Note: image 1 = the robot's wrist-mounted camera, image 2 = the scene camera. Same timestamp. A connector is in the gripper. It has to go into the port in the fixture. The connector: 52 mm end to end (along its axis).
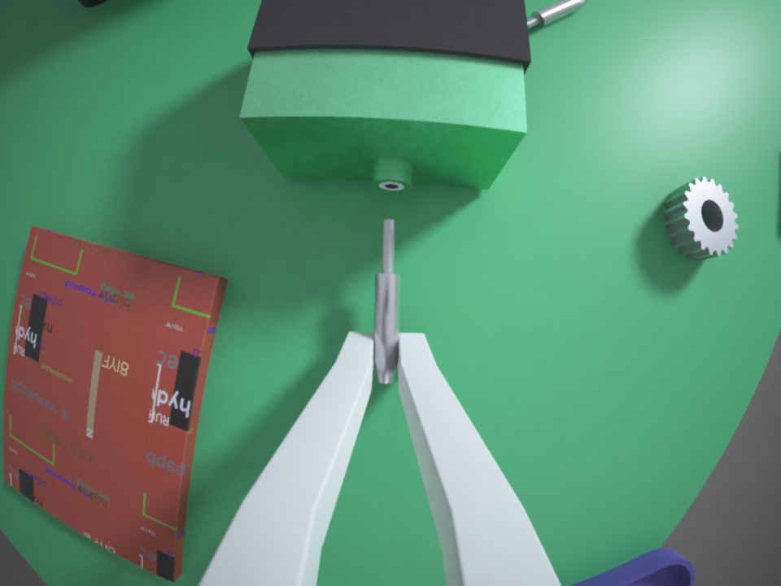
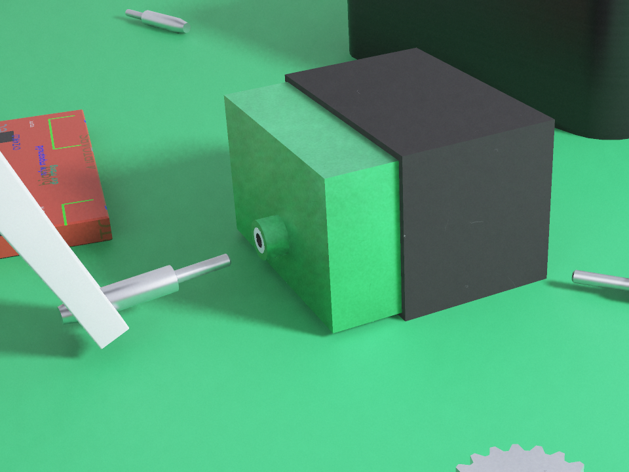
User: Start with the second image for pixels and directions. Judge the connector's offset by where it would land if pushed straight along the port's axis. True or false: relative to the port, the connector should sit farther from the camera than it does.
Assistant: False
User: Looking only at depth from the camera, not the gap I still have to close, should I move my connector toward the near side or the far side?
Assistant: Toward the near side.
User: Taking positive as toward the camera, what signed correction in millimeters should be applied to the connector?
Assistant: +2.0 mm
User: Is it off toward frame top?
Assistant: No
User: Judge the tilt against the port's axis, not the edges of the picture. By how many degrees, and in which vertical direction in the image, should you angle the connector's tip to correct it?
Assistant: 4° down
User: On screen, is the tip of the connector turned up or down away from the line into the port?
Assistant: up
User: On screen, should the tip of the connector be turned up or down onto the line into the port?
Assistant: down
